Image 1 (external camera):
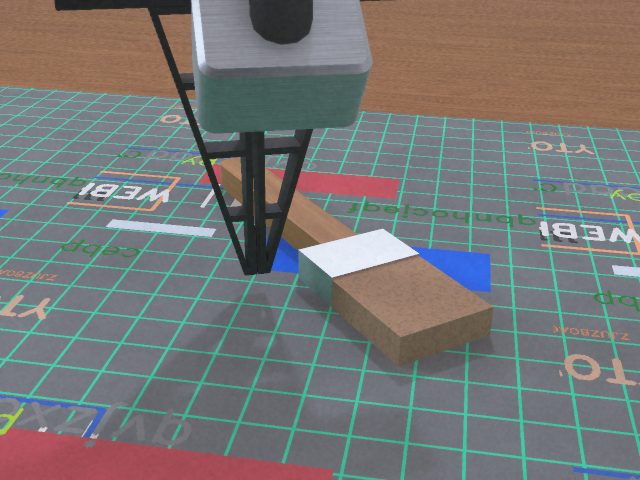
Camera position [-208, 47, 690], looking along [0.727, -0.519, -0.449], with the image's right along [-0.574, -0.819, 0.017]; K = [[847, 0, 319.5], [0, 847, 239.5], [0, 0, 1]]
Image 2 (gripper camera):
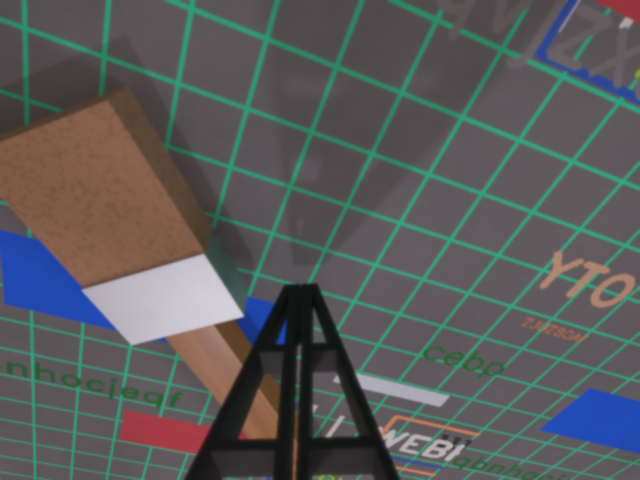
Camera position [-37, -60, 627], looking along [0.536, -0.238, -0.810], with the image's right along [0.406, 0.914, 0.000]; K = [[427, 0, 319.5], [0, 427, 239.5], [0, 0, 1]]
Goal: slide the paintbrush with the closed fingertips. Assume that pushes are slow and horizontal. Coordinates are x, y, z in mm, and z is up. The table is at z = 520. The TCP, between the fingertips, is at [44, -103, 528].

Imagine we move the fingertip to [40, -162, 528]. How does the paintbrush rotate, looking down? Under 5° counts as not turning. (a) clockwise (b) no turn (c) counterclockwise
c

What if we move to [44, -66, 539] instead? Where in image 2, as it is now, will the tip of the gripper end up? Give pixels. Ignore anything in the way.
[421, 278]

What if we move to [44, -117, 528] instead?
[261, 304]

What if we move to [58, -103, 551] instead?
[319, 376]

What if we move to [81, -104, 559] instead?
[345, 442]

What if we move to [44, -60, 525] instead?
[433, 240]
